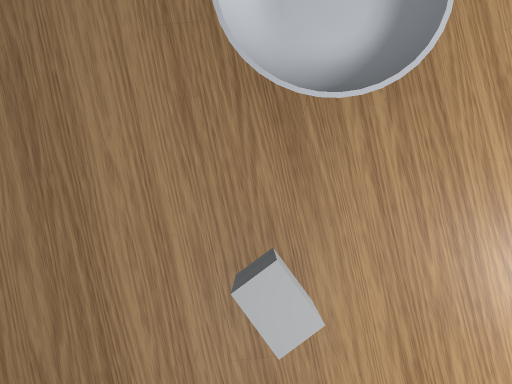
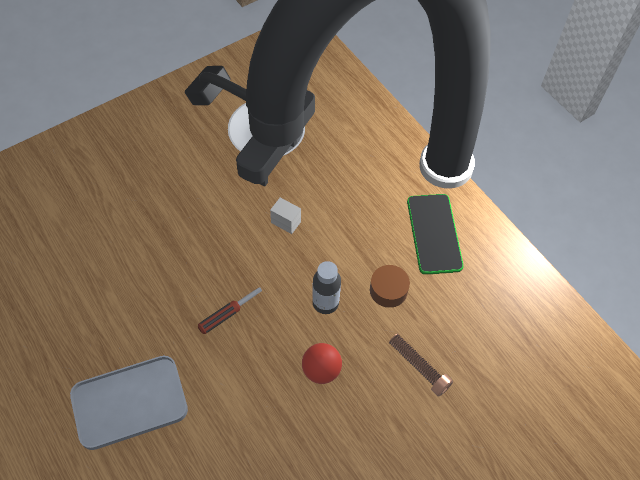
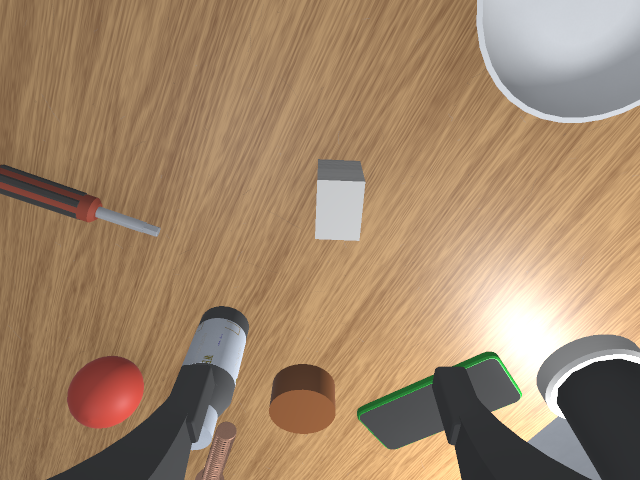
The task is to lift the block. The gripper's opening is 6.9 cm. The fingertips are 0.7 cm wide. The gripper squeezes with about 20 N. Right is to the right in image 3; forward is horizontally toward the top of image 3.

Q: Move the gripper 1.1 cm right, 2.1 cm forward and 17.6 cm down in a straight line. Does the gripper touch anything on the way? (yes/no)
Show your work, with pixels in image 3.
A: Path of the gripper's tip: (323, 376) to (340, 149)
Height above the table: 16.8 cm to -0.8 cm
After 17.0 cm, a finger hits the table at (406, 147).
Answer: yes
